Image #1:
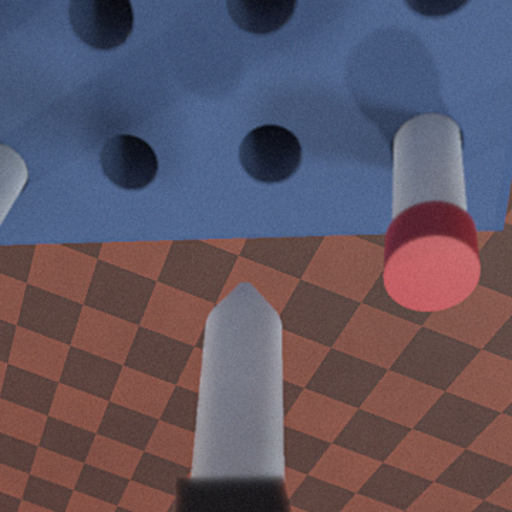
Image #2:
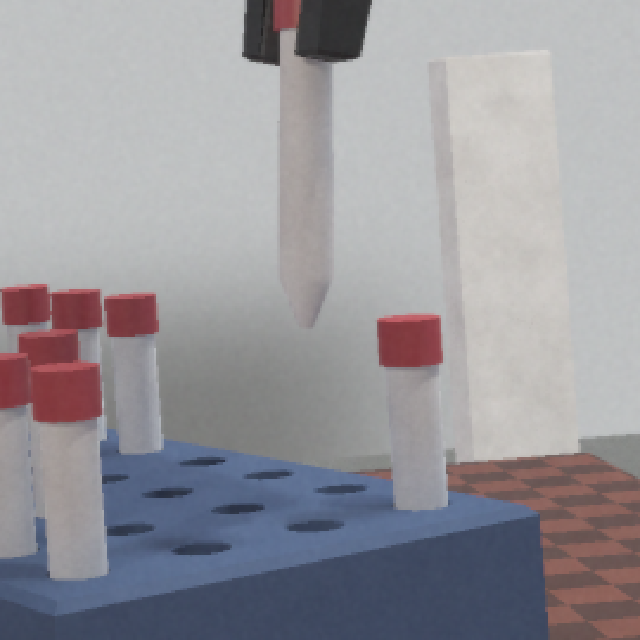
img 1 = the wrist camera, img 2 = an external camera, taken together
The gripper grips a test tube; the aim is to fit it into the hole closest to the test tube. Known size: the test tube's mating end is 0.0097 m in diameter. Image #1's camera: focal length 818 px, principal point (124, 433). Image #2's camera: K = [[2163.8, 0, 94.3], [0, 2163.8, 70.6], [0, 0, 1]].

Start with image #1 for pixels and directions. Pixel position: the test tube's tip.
(244, 289)
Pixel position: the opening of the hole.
(269, 155)
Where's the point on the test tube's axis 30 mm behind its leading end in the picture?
(238, 445)
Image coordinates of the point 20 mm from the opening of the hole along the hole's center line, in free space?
(254, 222)
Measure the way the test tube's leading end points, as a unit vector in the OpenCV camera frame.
[0.13, -0.70, 0.71]
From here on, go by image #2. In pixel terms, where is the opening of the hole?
(314, 525)
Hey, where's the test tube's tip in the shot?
(306, 327)
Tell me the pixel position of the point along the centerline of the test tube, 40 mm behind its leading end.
(306, 101)
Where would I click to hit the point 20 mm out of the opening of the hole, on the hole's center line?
(306, 412)
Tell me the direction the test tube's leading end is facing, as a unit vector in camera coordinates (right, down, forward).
[-0.01, 1.00, -0.09]
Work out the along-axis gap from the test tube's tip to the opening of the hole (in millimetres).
34.9 mm
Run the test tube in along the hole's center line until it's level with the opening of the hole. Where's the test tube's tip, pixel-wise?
(320, 526)
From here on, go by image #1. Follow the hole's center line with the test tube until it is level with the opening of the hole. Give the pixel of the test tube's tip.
(272, 161)
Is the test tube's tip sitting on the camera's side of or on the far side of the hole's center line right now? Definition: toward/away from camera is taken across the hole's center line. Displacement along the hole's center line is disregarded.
far side
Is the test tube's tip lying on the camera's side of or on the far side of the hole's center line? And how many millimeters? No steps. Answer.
far side, 1.0 mm
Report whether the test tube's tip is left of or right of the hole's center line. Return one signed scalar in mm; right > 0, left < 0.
0.6
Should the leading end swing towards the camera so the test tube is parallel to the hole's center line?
yes
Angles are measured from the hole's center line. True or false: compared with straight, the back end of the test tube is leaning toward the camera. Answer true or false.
true
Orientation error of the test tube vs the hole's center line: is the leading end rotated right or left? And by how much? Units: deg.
left, 6°
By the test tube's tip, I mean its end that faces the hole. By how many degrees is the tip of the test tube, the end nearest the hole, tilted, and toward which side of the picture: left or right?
6° to the left
